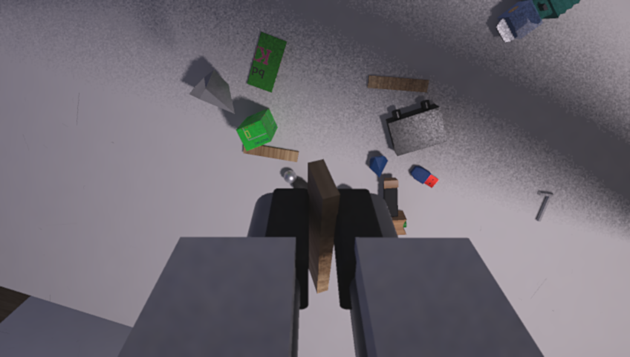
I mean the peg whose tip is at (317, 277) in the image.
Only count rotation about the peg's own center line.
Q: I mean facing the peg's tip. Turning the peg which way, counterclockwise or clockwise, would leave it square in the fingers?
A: Counterclockwise

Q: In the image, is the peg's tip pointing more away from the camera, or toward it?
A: Away

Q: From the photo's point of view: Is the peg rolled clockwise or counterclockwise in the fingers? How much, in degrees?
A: 17.7° counterclockwise

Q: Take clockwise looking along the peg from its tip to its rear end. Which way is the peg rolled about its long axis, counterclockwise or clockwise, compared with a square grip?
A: Clockwise
